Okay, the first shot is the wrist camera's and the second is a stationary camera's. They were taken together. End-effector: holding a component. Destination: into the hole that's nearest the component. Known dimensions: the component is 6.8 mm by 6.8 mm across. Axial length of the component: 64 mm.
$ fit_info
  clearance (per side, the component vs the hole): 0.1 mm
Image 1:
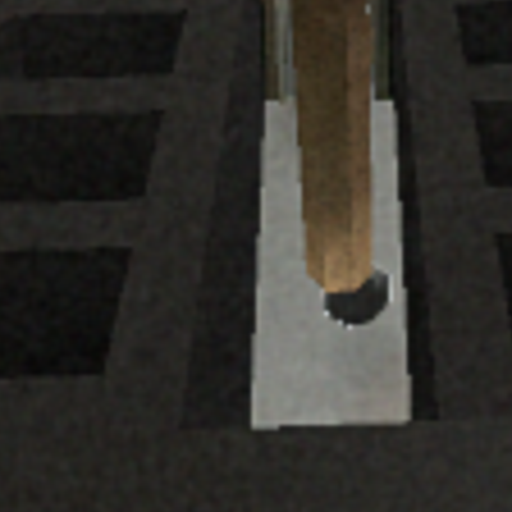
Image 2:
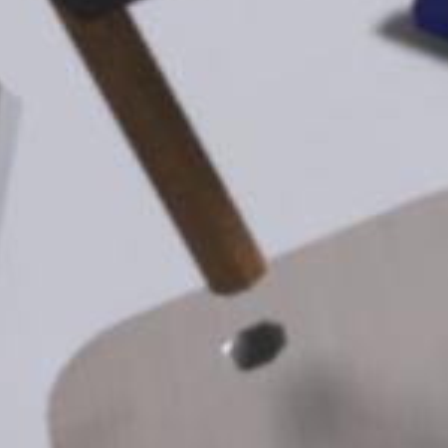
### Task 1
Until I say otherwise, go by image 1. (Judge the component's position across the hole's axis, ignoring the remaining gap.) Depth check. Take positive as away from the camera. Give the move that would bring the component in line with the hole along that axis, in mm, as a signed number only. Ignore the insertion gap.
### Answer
+2.5
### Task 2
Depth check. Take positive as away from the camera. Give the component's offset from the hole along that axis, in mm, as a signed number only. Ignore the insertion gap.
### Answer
-2.5
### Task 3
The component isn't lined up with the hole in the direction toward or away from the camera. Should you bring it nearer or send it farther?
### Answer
Farther
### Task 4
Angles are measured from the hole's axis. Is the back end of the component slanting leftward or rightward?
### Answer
It slants rightward.
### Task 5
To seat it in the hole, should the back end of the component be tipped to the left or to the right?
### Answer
left
